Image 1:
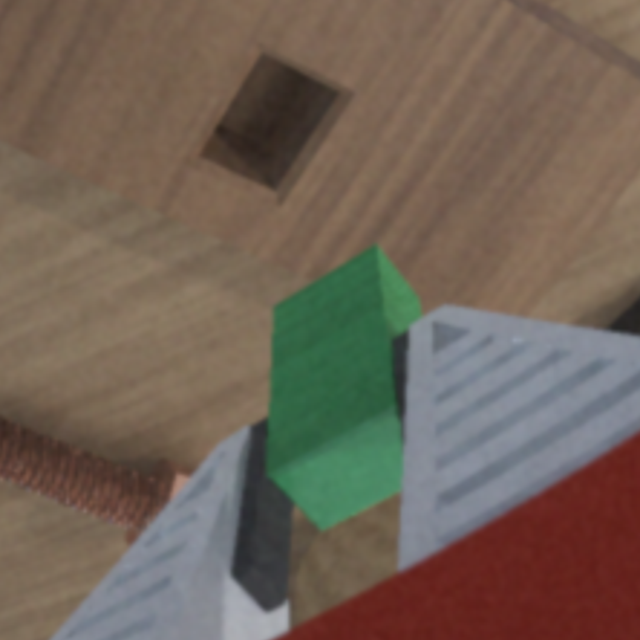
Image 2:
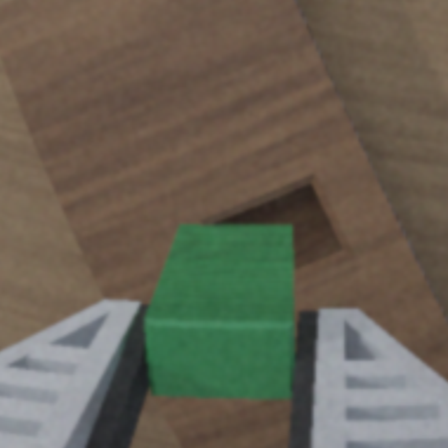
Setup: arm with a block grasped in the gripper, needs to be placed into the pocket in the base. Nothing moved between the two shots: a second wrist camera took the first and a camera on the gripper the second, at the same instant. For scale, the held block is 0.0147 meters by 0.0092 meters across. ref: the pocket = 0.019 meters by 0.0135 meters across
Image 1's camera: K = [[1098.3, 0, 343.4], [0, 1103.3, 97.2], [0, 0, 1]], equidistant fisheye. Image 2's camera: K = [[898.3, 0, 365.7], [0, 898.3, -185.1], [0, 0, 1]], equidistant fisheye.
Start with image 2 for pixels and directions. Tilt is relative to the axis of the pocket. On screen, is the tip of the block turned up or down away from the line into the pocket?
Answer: up
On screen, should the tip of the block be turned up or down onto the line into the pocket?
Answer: down
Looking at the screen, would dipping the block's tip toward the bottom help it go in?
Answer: Yes
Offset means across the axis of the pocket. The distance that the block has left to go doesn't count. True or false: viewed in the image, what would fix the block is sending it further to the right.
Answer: True
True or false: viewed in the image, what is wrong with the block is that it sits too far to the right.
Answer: False
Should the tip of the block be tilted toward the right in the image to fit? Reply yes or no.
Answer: yes
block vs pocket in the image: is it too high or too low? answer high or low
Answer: high
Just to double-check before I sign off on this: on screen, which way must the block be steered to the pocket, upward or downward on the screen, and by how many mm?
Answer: Downward, 6 mm
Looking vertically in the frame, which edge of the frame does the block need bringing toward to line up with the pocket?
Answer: The bottom edge
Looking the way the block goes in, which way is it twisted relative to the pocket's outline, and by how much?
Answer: Clockwise, 23.9°
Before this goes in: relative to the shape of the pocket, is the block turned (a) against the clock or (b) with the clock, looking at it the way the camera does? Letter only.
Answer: b
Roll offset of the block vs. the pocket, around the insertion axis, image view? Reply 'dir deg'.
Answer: cw 23.9
